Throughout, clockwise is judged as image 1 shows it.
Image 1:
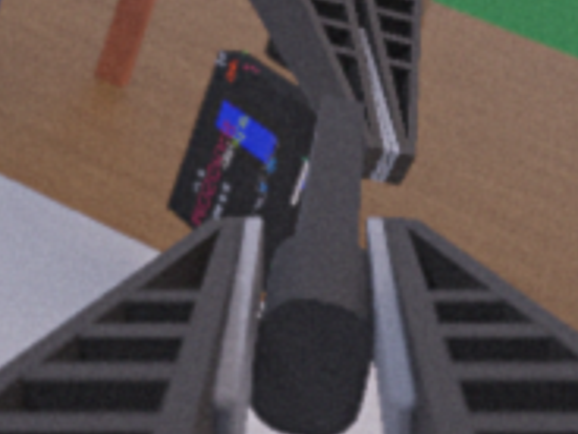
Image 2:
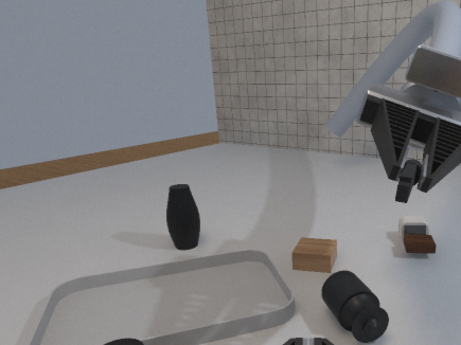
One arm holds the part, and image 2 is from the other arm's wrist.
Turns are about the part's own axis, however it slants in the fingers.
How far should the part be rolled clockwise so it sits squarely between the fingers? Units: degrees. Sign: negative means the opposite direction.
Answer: -12
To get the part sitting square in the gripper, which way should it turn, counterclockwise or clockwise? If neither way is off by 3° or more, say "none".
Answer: counterclockwise
